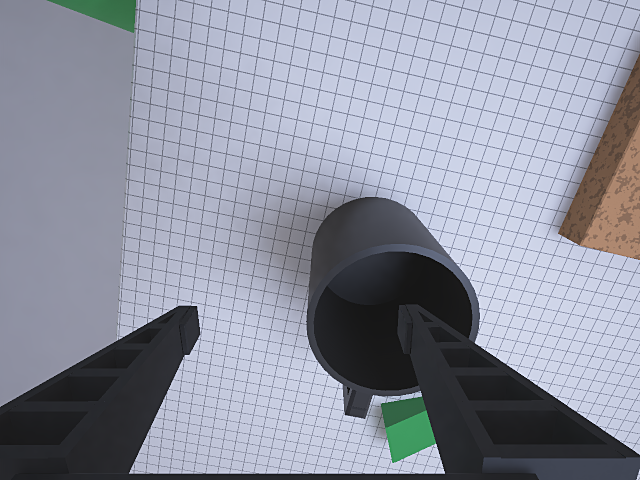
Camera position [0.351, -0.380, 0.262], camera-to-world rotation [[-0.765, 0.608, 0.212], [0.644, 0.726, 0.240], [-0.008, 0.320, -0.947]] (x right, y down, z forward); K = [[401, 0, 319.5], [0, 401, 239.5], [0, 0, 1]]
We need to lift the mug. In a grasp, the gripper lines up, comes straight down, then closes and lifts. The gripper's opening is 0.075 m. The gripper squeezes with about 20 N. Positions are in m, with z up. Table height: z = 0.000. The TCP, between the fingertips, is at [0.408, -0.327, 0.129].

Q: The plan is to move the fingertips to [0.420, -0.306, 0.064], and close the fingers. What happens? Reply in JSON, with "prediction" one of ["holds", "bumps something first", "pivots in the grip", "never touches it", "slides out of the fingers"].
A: {"prediction": "holds"}

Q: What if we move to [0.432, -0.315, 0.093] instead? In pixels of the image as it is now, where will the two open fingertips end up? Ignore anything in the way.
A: [203, 328] and [358, 327]

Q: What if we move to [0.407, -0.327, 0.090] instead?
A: [224, 277] and [384, 276]
